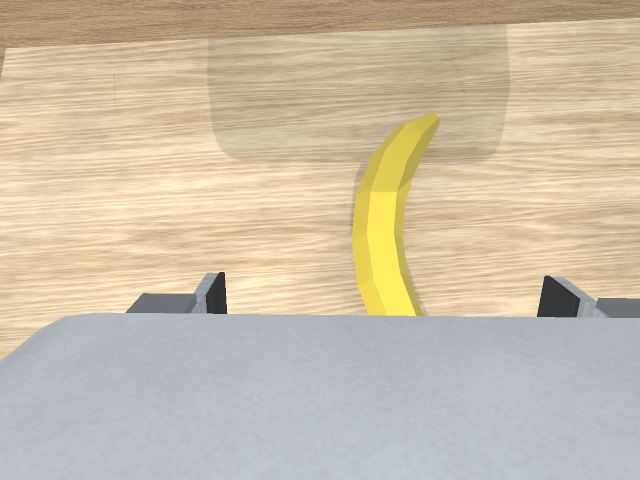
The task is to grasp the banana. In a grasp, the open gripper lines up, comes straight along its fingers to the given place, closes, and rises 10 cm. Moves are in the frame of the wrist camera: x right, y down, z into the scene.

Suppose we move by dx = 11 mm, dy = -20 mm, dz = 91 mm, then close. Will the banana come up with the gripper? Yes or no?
Yes

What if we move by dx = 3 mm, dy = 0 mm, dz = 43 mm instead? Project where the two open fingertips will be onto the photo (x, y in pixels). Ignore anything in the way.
(255, 287) and (492, 290)

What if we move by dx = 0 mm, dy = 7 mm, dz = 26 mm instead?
(242, 311) and (502, 313)

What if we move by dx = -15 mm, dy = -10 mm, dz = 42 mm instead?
(213, 264) and (451, 266)

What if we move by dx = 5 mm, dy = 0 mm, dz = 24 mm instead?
(252, 293) and (518, 296)
